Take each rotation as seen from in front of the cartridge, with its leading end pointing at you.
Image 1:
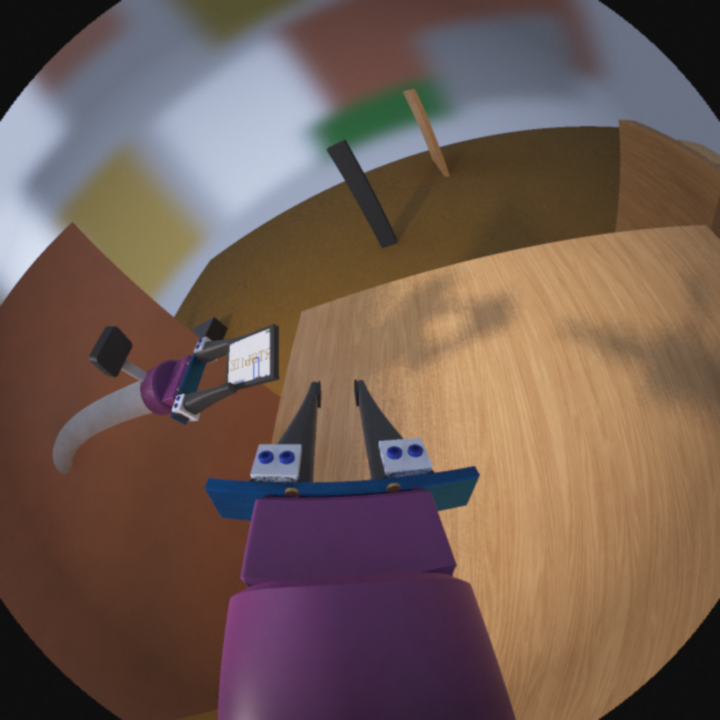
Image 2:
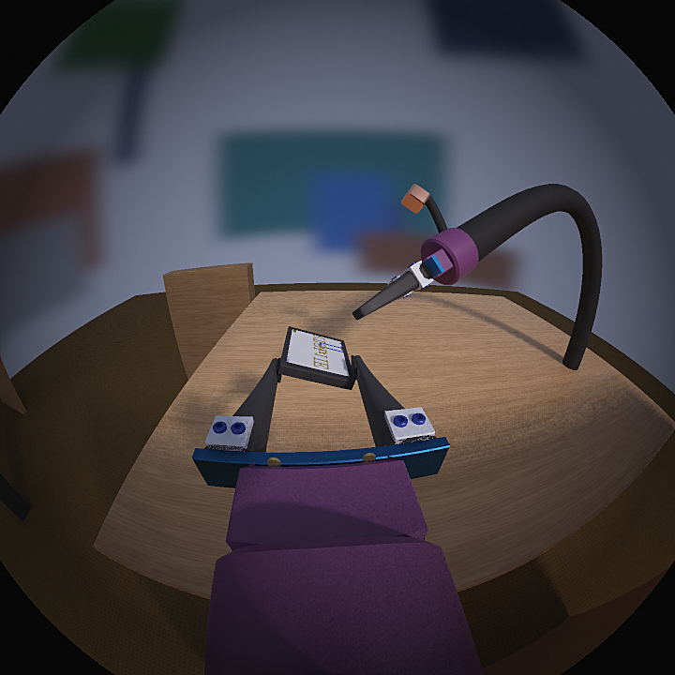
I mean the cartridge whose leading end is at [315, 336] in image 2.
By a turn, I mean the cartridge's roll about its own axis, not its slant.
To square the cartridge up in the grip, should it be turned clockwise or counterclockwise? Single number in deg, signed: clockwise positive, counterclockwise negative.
18

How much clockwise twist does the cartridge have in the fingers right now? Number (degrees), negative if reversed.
-18
